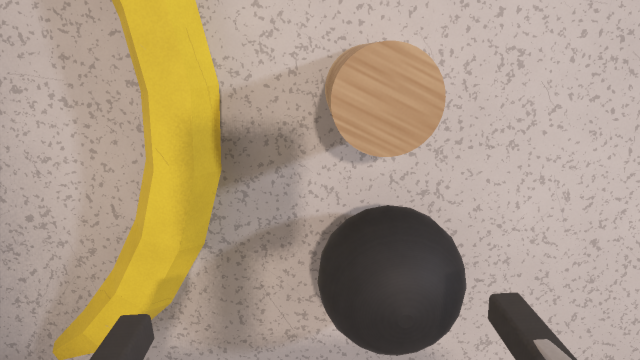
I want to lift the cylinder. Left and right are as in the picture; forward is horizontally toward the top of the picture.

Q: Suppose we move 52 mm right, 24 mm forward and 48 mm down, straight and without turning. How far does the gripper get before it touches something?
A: All the way
